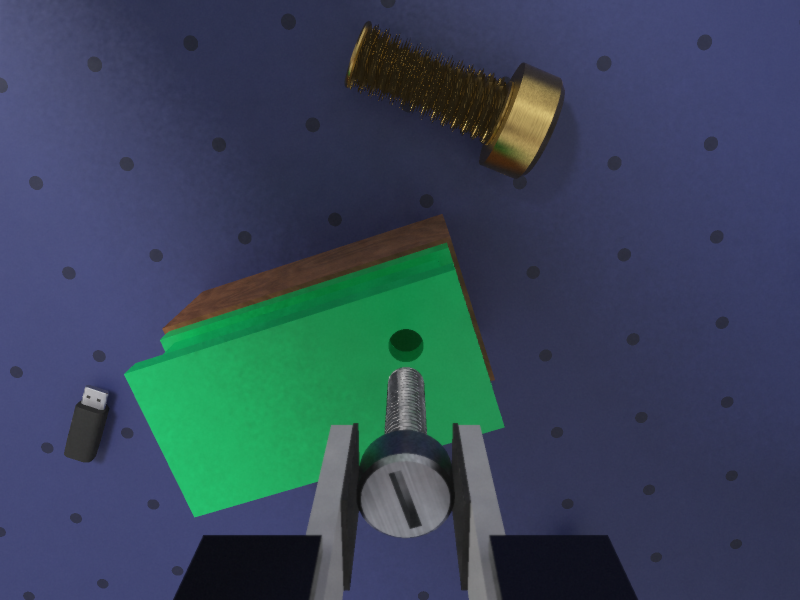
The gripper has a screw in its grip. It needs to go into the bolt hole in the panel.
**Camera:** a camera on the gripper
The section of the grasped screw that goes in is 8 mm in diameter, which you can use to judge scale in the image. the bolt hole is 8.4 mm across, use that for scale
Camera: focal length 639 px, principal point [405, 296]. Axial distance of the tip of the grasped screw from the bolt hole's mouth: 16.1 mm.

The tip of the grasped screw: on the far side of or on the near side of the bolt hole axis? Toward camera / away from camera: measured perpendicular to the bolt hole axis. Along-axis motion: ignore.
Far side
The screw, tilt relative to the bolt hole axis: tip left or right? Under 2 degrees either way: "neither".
neither
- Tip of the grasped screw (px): [406, 382]
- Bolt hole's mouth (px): [406, 345]
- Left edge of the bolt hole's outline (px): [388, 345]
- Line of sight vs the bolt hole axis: 21 degrees
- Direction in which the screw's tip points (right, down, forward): [0.00, -0.30, 0.95]
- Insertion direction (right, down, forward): [0.00, -0.29, 0.96]
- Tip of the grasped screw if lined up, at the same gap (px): [406, 373]
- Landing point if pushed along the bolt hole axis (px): [405, 354]
